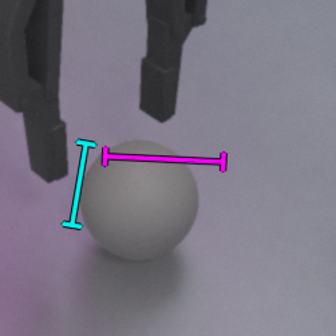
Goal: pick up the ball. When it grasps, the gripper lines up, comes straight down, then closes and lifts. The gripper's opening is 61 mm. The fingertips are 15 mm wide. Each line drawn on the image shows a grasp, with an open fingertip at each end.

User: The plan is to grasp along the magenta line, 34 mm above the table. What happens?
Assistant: A finger hits the ball on the way in.
